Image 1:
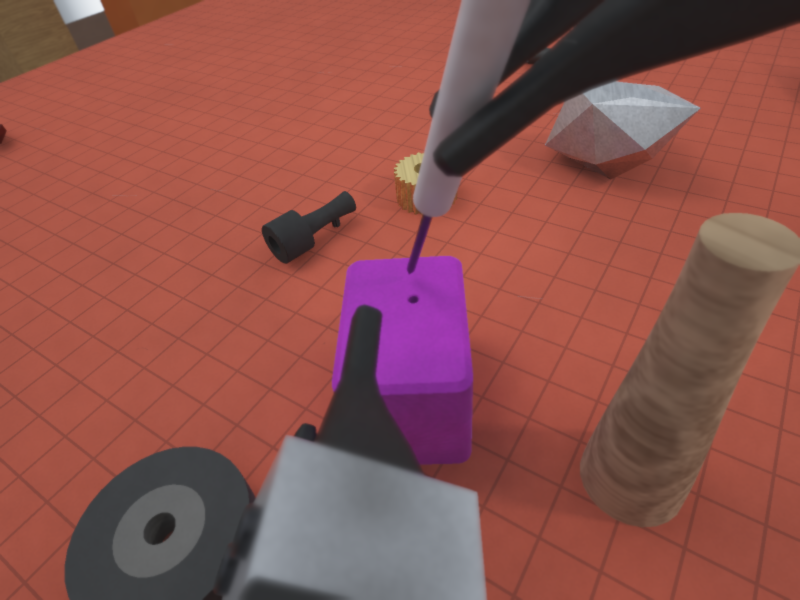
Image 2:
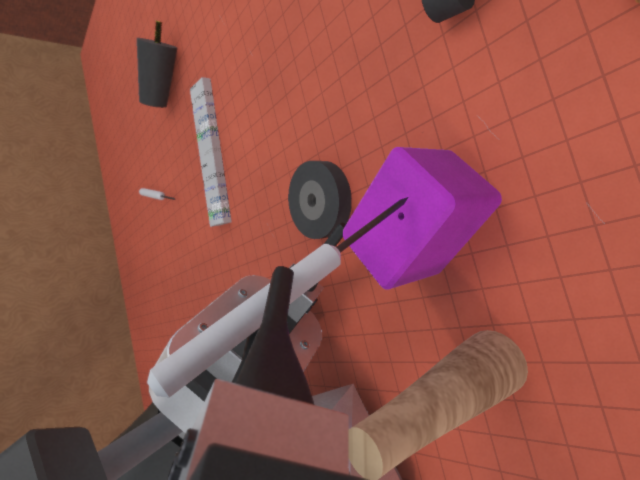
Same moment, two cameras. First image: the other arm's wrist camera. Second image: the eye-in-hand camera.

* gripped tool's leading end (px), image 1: x=409, y=274
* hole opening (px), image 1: x=413, y=298
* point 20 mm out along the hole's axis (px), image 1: x=407, y=238
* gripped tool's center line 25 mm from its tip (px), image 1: x=423, y=228
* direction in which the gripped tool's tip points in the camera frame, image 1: [-0.11, 0.36, 0.93]
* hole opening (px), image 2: x=400, y=216
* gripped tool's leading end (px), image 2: x=408, y=197
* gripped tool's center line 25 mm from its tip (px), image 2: x=358, y=234
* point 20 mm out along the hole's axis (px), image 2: x=362, y=220
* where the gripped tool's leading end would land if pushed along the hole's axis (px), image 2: x=410, y=197
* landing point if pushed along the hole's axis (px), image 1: x=409, y=278

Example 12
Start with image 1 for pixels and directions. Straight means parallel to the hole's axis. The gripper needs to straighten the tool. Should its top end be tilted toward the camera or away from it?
away

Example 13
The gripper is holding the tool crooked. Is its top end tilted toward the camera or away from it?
toward

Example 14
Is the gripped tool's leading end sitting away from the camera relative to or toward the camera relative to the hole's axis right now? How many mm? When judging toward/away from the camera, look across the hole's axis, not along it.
8.0 mm away

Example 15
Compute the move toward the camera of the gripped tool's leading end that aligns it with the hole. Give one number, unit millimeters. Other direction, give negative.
8.0

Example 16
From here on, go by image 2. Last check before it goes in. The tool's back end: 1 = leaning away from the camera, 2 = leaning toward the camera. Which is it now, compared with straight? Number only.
1

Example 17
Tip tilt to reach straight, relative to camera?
9.4° away from the camera.

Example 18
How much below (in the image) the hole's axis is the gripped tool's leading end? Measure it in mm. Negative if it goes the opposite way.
-6.2

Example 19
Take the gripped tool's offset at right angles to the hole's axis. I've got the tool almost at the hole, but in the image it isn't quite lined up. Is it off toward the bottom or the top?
top
